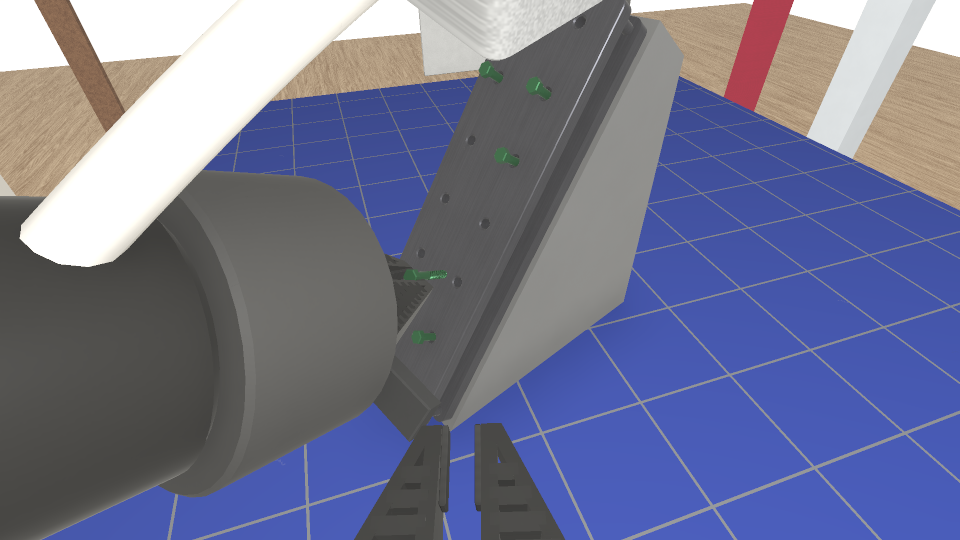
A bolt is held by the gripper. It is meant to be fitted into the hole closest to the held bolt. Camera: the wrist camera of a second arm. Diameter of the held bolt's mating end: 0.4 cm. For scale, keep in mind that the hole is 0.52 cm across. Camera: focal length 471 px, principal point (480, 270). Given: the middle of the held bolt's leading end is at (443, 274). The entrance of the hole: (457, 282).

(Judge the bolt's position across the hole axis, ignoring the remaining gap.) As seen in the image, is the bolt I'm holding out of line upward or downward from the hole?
upward
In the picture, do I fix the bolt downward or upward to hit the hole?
Fix it downward in the picture.
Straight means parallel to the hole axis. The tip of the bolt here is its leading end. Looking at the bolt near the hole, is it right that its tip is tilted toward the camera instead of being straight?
No
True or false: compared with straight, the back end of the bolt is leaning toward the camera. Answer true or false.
true
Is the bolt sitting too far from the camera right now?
Yes
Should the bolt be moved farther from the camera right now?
No
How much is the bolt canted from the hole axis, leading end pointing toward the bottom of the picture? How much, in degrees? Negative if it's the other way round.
-6
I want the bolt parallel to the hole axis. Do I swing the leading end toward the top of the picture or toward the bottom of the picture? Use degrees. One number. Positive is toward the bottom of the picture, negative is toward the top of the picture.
6
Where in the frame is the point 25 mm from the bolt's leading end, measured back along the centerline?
(413, 276)
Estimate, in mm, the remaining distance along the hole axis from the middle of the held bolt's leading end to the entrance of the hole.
6.5 mm
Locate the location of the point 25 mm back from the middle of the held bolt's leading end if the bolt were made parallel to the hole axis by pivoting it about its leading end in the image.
(403, 269)
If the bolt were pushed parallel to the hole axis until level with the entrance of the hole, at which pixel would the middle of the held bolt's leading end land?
(453, 275)
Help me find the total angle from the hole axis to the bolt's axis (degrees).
15°
